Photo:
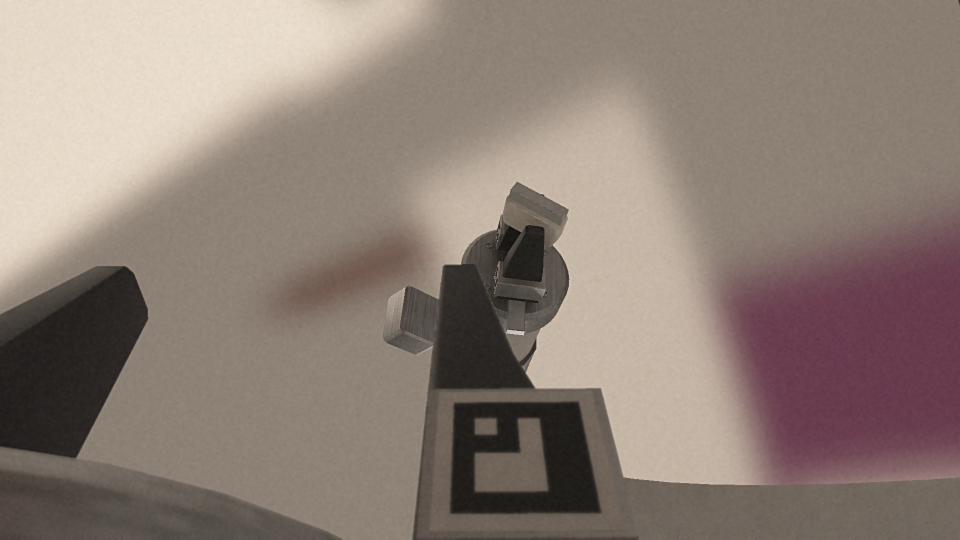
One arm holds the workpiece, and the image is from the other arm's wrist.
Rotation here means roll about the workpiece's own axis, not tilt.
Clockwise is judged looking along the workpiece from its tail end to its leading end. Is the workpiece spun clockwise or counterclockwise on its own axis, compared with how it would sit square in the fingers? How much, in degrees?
counterclockwise, 28.7°
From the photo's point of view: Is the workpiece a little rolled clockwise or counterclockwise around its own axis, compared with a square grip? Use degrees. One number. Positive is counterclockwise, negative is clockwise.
-28.7
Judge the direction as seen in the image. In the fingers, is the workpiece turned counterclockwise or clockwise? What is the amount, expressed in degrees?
clockwise, 28.7°
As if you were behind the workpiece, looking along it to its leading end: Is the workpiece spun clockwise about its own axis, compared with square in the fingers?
no
